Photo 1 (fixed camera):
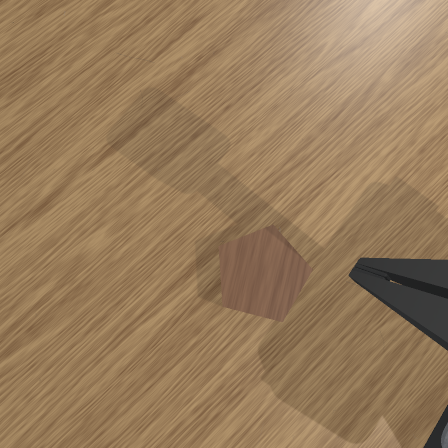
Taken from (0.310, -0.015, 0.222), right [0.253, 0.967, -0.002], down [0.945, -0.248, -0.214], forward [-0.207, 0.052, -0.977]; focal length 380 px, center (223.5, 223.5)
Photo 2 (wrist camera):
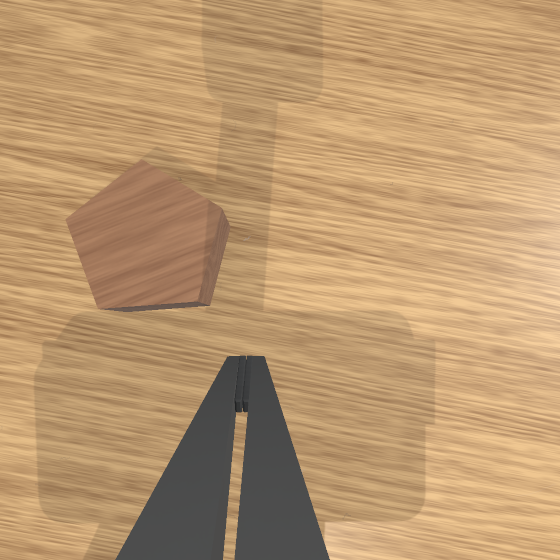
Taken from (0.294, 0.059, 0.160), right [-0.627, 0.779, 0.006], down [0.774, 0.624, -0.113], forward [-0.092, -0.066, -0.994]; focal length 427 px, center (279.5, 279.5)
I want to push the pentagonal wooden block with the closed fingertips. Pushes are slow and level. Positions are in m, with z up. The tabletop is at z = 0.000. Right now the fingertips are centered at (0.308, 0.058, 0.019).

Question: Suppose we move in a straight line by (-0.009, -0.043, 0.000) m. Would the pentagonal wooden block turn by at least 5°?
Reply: No

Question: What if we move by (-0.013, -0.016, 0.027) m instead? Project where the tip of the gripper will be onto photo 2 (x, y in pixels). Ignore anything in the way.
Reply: (223, 289)

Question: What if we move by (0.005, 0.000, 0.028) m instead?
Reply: (226, 384)
